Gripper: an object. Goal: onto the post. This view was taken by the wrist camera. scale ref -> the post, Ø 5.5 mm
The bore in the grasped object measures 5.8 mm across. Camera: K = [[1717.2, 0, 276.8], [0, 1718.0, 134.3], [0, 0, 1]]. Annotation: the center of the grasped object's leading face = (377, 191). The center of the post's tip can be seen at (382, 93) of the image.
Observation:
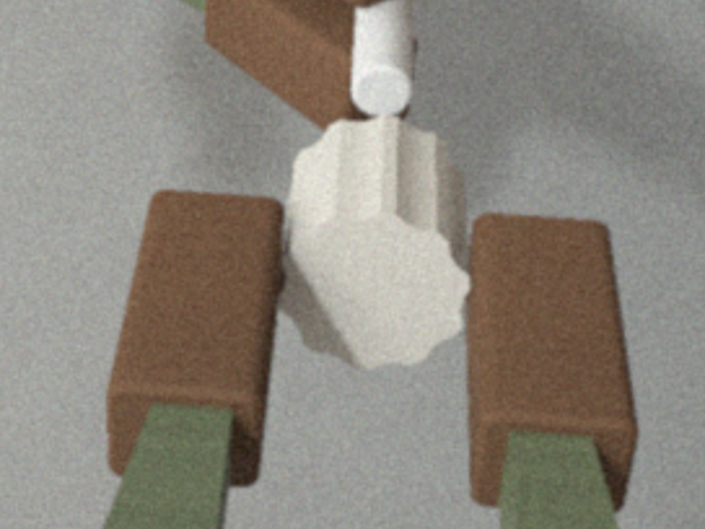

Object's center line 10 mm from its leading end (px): (374, 257)
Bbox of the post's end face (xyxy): [351, 67, 412, 118]
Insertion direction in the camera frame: [0.07, -0.56, 0.82]
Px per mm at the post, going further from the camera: 9.3
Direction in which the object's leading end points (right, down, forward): [0.07, -0.50, 0.86]
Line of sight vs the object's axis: 32 deg
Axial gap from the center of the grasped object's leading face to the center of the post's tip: 12.4 mm
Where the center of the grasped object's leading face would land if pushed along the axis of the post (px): (380, 110)
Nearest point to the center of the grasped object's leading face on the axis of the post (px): (379, 173)
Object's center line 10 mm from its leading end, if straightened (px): (374, 264)

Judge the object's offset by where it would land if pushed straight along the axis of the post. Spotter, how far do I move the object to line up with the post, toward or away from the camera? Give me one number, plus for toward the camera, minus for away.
+1.9 mm

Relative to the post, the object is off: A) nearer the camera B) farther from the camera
B

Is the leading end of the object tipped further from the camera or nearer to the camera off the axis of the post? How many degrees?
4 deg further

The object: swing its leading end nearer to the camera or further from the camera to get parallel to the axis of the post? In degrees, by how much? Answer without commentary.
4 deg nearer
